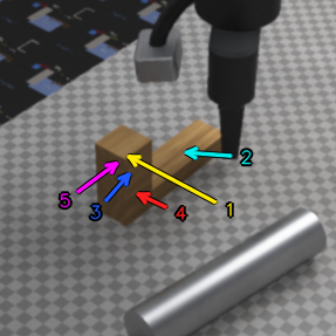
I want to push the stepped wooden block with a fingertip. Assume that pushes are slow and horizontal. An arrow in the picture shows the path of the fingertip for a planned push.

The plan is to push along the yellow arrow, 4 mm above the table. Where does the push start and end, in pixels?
From [215, 202] to [129, 156]

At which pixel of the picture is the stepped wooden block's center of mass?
[147, 169]

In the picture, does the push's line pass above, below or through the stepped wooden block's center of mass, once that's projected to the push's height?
Above it

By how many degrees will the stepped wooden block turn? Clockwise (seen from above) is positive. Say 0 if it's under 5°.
-59
